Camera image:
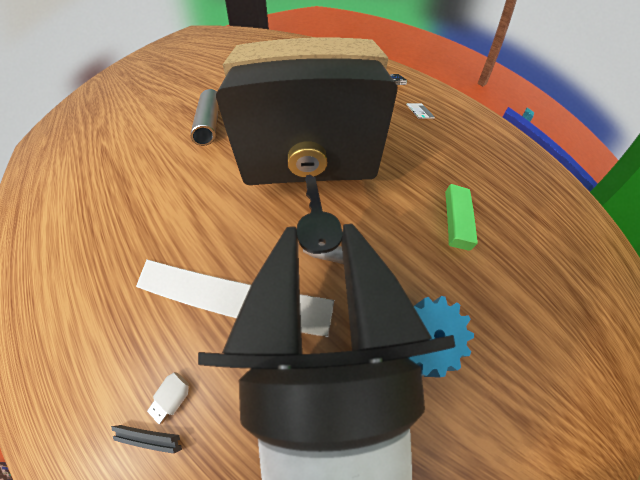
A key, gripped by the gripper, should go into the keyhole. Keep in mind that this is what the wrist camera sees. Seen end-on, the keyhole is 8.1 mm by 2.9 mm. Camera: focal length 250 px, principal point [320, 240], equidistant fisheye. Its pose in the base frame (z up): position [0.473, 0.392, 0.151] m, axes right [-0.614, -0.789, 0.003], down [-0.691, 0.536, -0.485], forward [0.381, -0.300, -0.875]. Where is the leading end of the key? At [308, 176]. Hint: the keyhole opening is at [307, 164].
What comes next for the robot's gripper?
Swing the key's rear end 6 deg left, pivoting on its leading end. Shift the key 6 mm toward the camera. Then slide it straight in.
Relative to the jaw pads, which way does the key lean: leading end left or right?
Left
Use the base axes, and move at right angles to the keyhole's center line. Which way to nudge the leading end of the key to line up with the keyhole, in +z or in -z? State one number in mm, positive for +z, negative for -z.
6
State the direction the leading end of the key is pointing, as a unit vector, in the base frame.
[0.88, -0.47, 0.00]
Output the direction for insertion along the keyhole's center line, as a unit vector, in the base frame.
[0.83, -0.56, 0.00]
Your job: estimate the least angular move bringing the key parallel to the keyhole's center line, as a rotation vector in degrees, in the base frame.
[0, 0, -6]
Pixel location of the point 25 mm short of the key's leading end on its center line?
[314, 208]
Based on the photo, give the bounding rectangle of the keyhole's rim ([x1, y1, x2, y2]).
[300, 162, 314, 166]
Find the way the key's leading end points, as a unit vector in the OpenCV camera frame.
[-0.17, -0.86, 0.48]
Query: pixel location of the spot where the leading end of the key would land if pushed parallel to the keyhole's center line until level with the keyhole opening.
[308, 171]
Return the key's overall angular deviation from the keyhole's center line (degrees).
6
